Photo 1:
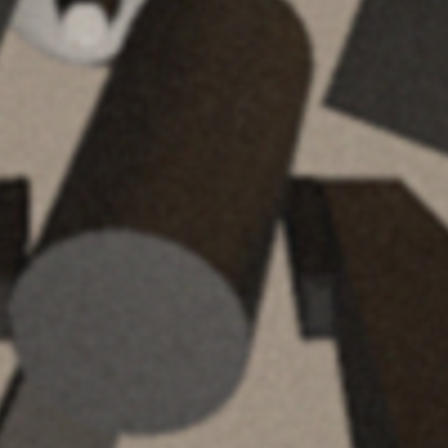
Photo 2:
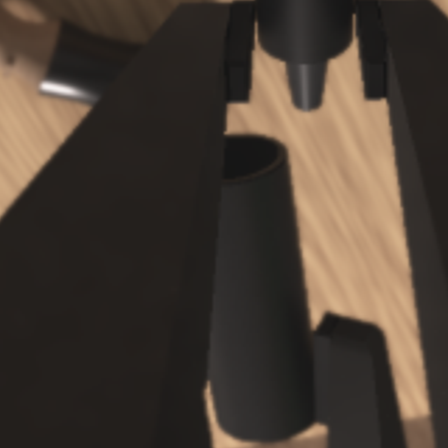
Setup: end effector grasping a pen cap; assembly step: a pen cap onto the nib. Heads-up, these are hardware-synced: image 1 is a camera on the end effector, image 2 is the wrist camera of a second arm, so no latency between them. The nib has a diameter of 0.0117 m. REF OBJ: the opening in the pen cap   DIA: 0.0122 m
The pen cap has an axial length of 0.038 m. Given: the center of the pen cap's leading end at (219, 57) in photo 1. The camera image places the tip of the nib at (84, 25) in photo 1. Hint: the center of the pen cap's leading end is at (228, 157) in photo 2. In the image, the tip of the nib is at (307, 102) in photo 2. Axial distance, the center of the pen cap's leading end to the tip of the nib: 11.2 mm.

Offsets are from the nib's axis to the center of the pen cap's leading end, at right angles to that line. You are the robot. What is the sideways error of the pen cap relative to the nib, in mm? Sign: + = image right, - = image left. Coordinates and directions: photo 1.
+10.5 mm

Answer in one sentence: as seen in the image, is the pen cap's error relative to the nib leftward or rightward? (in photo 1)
Its error is rightward.

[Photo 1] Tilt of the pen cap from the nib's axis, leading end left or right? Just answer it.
right

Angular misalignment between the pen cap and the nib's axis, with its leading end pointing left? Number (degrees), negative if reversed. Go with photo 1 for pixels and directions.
-9.8

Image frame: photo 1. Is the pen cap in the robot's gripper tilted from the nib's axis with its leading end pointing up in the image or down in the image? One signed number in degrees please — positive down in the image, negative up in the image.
-10.8

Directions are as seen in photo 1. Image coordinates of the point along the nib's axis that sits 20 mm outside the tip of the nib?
(76, 92)

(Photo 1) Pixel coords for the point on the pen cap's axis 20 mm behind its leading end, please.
(177, 186)

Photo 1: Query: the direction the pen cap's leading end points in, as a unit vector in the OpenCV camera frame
[0.14, -0.40, 0.90]

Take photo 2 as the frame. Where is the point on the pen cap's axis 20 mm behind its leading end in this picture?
(250, 296)

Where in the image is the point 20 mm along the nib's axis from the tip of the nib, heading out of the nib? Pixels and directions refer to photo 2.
(311, 232)

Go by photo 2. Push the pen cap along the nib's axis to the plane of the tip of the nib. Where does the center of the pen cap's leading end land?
(223, 82)

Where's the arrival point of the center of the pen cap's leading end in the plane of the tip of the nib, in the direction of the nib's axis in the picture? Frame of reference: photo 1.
(215, 21)

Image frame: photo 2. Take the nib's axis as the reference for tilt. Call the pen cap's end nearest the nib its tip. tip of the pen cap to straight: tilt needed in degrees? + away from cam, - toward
-14.0°

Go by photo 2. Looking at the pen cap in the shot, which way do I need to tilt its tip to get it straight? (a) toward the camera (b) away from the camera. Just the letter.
a

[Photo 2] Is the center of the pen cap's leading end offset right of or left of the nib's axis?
left
